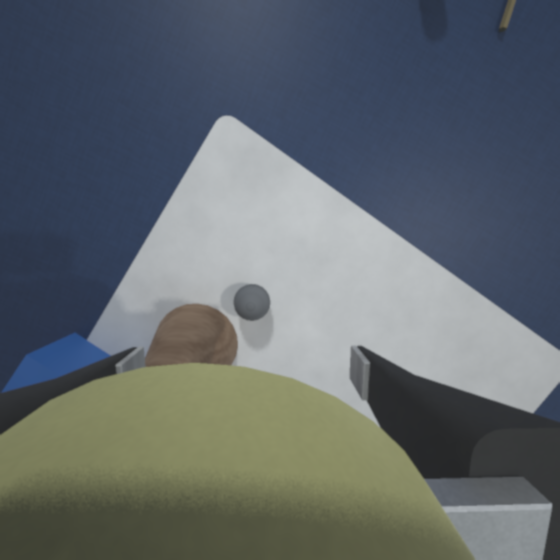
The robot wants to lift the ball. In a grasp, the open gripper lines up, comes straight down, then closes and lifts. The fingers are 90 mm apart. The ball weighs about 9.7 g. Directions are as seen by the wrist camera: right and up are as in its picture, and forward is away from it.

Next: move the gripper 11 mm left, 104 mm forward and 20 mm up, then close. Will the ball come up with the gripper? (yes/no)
yes

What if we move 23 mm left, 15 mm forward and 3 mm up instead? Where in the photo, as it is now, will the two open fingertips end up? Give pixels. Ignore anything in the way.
[115, 347] and [296, 346]

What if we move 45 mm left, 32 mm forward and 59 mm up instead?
[96, 239] and [256, 240]
